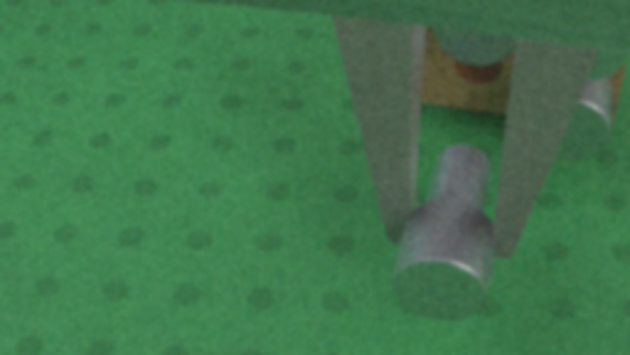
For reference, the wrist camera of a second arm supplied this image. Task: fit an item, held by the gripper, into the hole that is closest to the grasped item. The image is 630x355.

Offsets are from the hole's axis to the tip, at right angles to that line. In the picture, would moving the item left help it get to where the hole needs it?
Yes
